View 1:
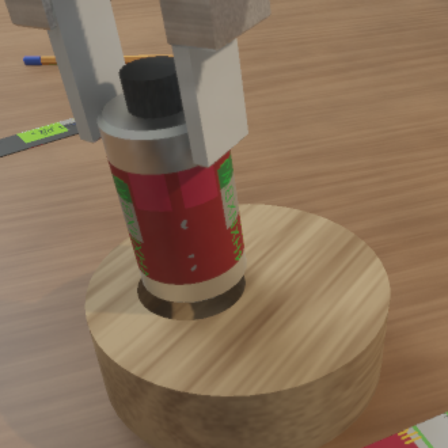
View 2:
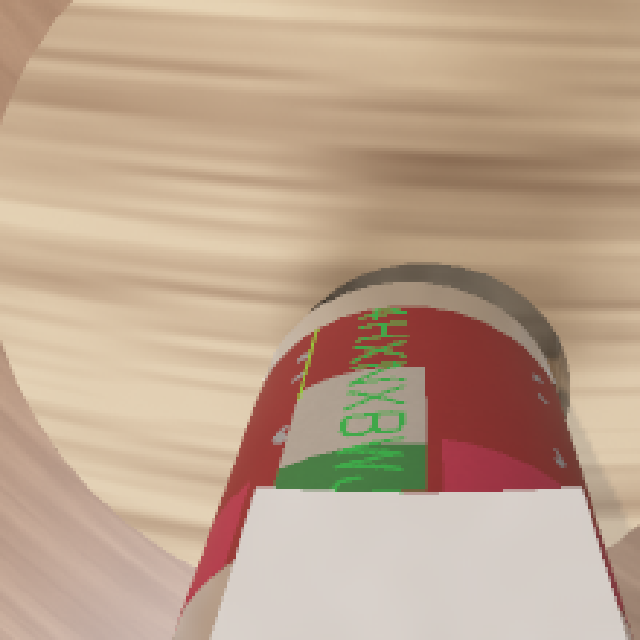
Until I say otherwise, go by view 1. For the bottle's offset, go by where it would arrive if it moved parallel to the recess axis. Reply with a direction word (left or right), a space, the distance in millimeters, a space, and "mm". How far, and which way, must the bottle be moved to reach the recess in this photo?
left 2.0 mm
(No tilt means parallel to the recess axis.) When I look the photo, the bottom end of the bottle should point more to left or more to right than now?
left
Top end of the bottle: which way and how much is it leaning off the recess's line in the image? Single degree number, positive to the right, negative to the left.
-4°
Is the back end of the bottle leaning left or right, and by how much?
Left, 4°
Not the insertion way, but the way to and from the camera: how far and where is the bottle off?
1.2 mm too far from the camera
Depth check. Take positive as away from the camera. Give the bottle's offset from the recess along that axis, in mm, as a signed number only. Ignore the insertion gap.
+1.2
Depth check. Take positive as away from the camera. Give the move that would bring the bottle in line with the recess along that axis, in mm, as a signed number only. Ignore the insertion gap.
-1.2
